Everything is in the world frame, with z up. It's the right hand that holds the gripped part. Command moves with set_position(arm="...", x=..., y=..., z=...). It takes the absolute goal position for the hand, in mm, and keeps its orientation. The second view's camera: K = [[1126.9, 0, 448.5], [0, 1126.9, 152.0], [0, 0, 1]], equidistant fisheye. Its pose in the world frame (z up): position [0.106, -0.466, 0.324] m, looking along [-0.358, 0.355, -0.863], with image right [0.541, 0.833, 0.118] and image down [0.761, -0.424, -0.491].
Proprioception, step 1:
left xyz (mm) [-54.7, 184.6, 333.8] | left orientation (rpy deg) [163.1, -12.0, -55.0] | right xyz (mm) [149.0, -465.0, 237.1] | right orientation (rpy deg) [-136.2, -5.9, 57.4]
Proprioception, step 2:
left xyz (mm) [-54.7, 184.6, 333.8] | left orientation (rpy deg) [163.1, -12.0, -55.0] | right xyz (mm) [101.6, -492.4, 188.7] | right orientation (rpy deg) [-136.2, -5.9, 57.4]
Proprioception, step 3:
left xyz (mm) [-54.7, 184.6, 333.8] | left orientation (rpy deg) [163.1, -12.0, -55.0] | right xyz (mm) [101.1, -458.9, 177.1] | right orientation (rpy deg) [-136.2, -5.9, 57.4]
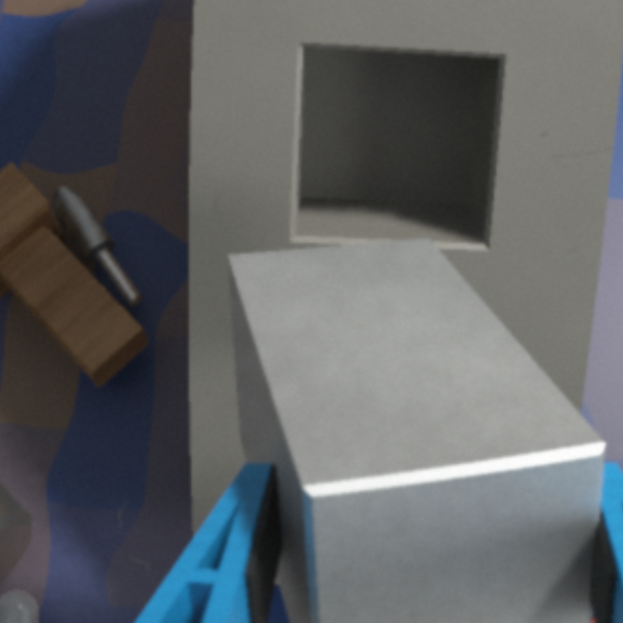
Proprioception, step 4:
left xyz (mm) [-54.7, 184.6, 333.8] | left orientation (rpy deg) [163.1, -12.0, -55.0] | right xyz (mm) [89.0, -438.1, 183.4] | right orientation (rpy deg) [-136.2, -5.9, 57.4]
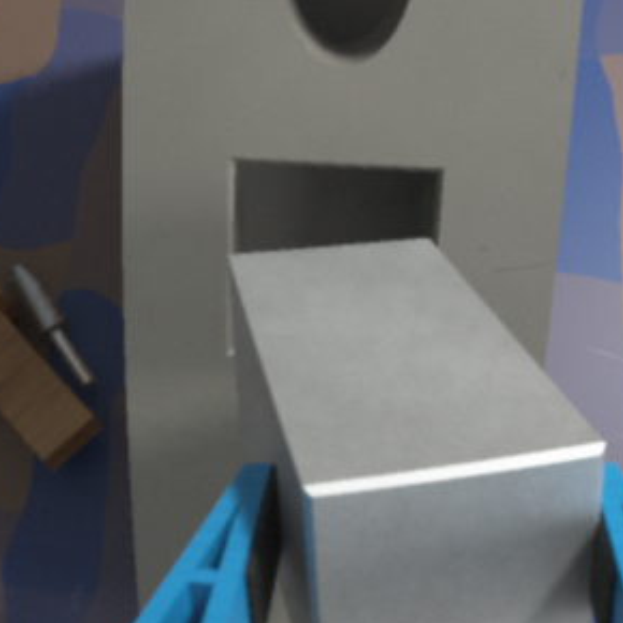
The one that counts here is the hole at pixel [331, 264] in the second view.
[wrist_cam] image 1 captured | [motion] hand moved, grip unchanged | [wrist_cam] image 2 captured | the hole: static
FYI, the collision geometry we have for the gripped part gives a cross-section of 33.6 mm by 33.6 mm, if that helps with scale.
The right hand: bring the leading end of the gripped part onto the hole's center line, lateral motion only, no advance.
set_position(arm="right", x=85.0, y=-436.0, z=187.7)
